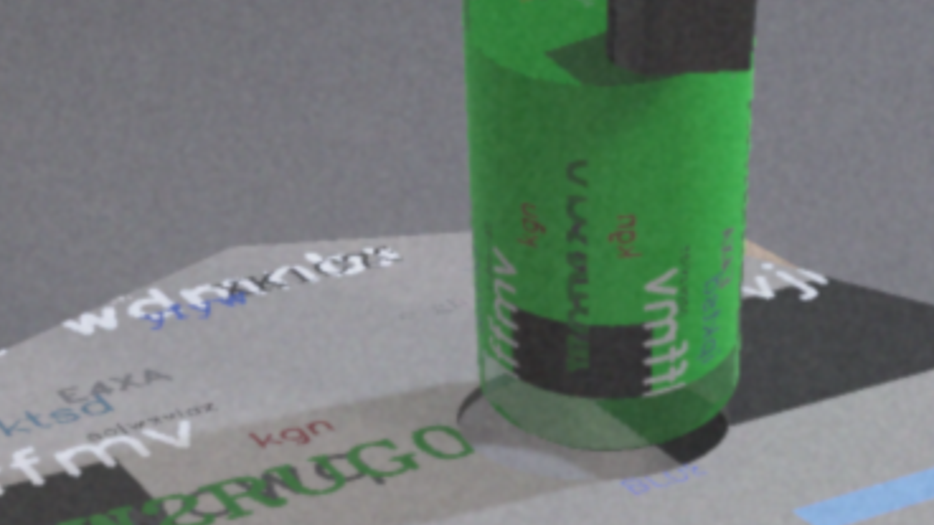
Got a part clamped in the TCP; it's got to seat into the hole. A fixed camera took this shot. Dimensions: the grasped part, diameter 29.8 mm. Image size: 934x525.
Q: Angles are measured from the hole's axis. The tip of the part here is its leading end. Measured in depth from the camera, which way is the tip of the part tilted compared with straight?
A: Away from the camera

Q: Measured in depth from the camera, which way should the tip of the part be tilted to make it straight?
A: Toward the camera

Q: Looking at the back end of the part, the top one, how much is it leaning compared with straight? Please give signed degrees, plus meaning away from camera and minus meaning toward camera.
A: -12°

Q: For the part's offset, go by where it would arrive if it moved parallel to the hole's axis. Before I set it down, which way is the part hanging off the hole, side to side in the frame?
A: Right

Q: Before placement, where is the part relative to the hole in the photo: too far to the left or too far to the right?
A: It's too far to the right.
